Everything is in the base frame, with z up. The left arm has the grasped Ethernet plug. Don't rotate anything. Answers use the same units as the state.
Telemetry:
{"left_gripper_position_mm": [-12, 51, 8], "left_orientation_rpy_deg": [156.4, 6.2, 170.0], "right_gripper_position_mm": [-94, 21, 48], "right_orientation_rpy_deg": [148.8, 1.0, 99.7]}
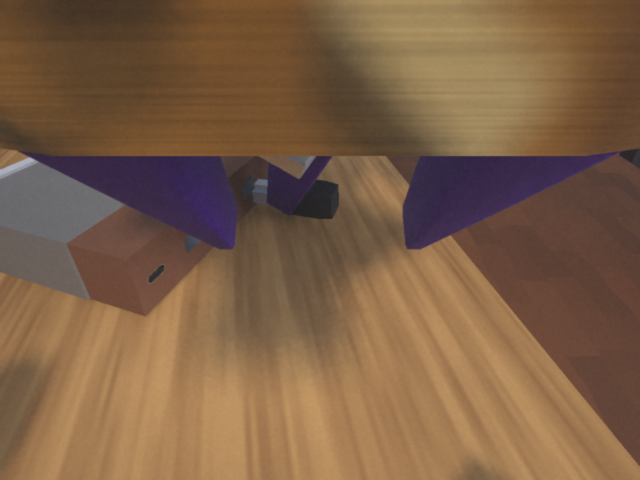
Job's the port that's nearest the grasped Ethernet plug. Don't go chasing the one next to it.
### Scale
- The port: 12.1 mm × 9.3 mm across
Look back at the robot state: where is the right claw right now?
[-94, 21, 48]

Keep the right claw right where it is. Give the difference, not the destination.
[0, 0, 0]

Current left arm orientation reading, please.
[156.4, 6.2, 170.0]
